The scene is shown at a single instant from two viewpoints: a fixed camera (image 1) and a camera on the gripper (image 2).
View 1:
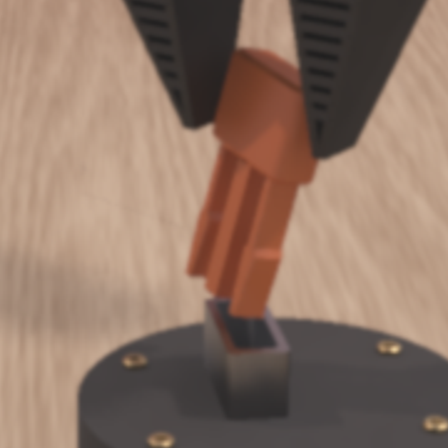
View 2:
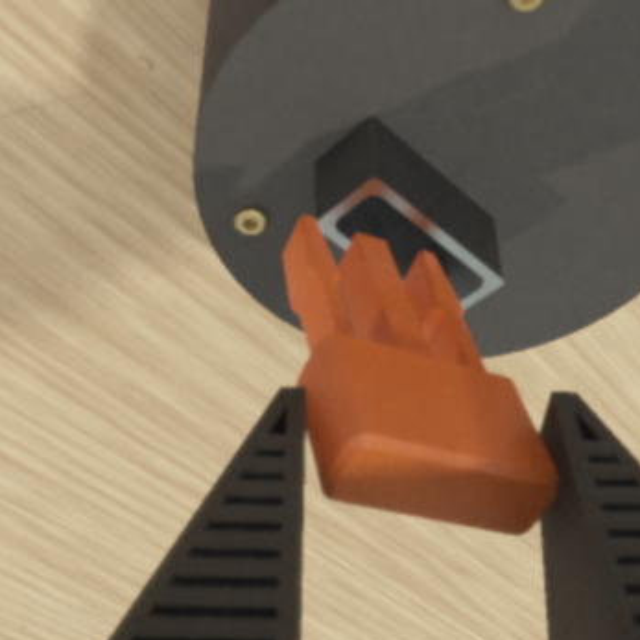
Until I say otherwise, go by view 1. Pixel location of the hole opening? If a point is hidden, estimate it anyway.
[246, 324]
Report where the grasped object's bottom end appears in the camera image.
[223, 294]
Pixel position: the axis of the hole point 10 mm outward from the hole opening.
[247, 275]
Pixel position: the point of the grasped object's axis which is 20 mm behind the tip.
[249, 199]
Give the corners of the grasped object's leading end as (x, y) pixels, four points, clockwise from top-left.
[184, 272], [213, 274], [263, 317], [234, 316]
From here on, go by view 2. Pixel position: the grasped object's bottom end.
[359, 255]
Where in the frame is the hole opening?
[411, 254]
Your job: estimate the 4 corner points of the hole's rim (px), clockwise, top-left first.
[329, 225], [374, 190], [489, 282], [444, 311]
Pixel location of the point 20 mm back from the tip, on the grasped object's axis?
[391, 342]
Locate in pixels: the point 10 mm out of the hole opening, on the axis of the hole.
[415, 305]
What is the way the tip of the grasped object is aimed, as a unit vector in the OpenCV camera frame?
[-0.16, -0.67, 0.73]
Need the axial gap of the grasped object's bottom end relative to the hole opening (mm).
3.2
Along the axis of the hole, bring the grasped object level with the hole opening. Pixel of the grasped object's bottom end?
[358, 239]
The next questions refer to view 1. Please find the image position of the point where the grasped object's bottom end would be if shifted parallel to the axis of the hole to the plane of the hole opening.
[223, 310]
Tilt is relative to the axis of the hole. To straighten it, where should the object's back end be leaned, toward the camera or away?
It should be leaned toward the camera.
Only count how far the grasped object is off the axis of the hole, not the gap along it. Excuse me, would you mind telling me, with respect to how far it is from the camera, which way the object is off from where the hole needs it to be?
Too far from the camera
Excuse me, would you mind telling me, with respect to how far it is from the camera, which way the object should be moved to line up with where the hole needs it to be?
Nearer the camera
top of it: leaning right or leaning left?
right
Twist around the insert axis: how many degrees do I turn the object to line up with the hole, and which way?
20°, clockwise
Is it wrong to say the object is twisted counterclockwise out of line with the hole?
No
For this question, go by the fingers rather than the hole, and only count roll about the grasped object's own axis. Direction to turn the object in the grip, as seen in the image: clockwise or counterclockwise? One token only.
counterclockwise
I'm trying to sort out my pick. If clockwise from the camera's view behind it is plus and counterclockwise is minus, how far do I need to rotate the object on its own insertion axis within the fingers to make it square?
-23°
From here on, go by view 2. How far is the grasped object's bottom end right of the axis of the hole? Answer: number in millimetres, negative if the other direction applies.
-7.3
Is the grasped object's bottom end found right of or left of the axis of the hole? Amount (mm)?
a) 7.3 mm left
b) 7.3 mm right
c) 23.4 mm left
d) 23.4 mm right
a
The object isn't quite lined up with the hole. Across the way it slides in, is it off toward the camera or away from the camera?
toward
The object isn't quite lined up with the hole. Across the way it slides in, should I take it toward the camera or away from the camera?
away
